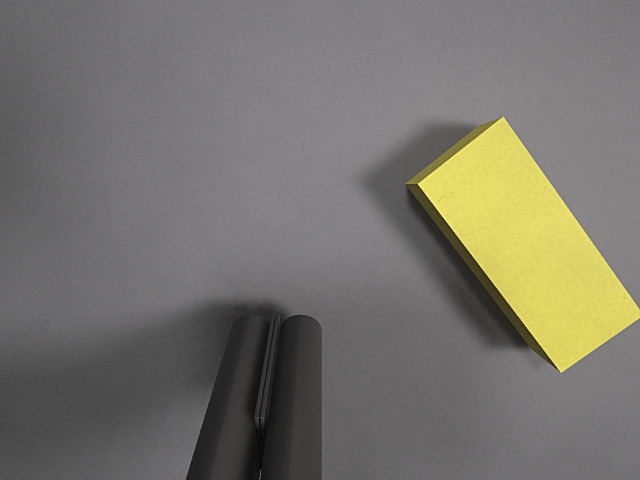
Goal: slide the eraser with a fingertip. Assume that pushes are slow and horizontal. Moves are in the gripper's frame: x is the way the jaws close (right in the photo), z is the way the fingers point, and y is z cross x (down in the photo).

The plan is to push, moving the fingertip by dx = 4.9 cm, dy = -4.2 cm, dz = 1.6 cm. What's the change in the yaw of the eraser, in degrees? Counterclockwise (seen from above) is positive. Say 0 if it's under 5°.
-50

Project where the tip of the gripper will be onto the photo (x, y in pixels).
(500, 146)
